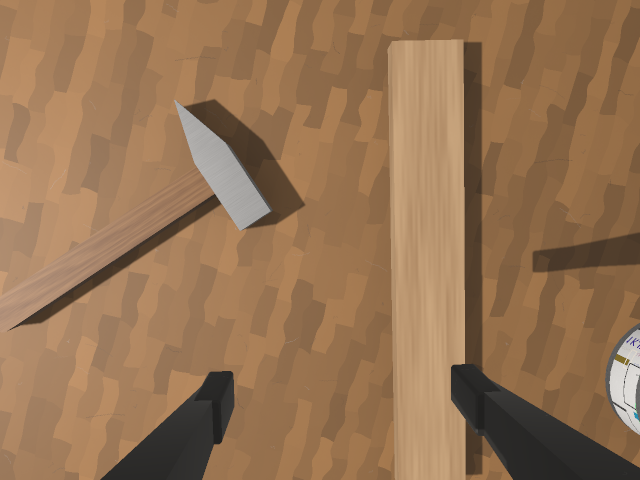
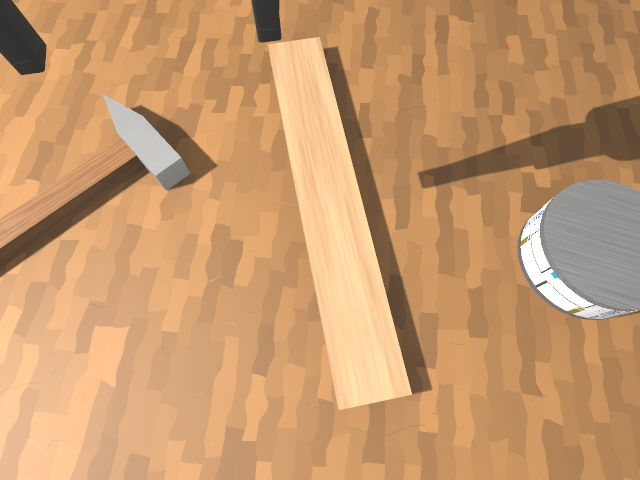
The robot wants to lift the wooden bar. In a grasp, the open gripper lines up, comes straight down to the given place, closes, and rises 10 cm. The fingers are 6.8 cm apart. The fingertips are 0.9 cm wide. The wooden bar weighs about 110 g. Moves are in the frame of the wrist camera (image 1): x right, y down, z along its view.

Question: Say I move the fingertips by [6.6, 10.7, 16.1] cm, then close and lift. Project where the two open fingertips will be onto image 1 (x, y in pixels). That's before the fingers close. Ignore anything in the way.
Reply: [381, 479] and [486, 475]

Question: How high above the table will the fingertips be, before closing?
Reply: 1.2 cm

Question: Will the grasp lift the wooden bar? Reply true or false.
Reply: true

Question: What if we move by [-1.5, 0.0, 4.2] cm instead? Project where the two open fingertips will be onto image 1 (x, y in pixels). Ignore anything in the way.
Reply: [215, 357] and [386, 352]

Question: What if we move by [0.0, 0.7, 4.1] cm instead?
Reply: [252, 375] and [422, 370]

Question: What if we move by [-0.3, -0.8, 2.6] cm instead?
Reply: [237, 344] and [422, 339]

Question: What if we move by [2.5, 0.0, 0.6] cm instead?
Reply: [314, 383] and [521, 377]
